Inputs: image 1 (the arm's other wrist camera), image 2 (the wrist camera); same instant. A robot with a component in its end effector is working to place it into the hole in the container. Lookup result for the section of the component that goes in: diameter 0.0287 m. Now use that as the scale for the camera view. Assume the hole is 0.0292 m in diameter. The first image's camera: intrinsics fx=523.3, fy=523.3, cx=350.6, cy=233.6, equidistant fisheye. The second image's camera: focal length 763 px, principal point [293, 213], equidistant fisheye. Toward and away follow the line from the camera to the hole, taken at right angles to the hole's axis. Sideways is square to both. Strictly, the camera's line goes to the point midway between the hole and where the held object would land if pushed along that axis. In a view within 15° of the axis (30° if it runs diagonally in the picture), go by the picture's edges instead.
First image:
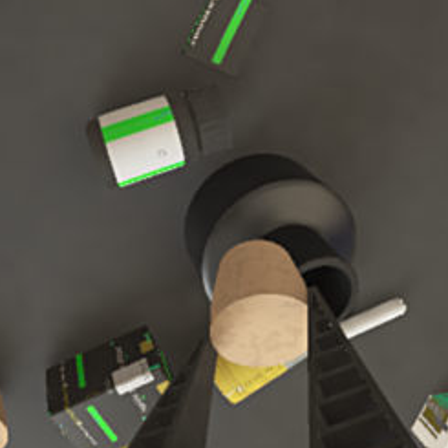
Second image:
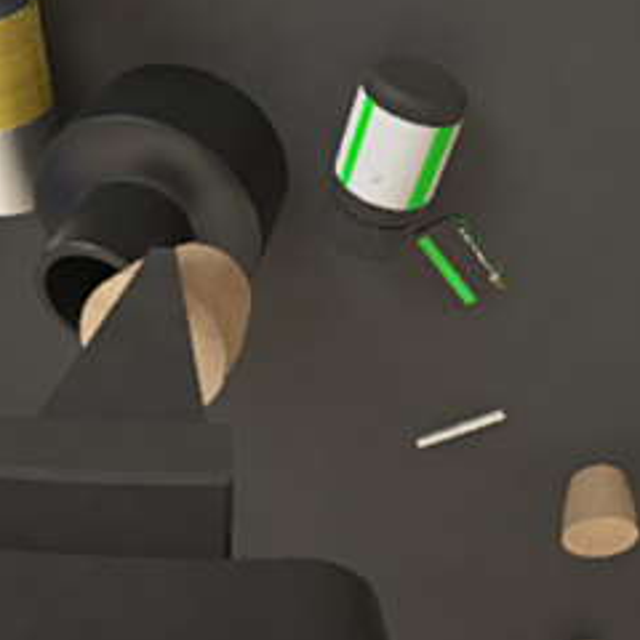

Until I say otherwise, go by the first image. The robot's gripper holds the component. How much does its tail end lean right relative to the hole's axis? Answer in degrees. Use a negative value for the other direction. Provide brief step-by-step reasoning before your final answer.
Leading end at [255, 269]
20 mm back along its center line: [261, 314]
If it were straight, that would be at [279, 303]
The difference has a component of 20.7 px left
At about 3.43 px/mm, that's 20.7 / 3.43 = 6.0 mm
Its tail end leans asin(6.0 / 20) = 17° that way, so its leading end points right
=> -17
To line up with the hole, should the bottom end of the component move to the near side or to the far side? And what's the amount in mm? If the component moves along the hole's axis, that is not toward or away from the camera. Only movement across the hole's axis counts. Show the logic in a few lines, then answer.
The first image: leading end at [255, 269], hole at [317, 300]
The second image: leading end at [201, 293], hole at [95, 300]
Let g be the gap along the axis, d the offset away from the first image's camera, and s the offset to the right in the first image
s ≈ -10.4 mm
In the first image it looks -19.8 mm out along the axis: 0.68 g + 0.73 d + 0.03 s = -19.8
In the second image it looks 19.0 mm across the axis (right is positive): -0.79 d + 0.61 s = 19.0
Solving: g = 5.8 mm, d = -32.1 mm
=> 32.1 mm to the far side
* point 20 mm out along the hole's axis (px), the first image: [342, 331]
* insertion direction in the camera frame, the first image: [-0.48, -0.43, 0.76]
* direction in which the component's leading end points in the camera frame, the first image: [-0.22, -0.60, 0.77]
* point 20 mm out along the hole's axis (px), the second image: [62, 356]
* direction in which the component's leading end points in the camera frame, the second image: [0.25, -0.29, 0.92]
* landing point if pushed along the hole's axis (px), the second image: [208, 277]
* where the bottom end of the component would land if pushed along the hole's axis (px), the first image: [249, 260]
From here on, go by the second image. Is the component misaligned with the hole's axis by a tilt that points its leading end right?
yes
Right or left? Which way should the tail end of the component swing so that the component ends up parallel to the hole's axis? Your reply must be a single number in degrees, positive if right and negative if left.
10
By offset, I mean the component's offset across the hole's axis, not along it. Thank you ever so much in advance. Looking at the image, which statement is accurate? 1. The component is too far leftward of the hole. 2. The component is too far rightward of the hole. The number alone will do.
2
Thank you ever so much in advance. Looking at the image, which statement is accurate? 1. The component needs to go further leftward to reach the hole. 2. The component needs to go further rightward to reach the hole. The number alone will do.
1
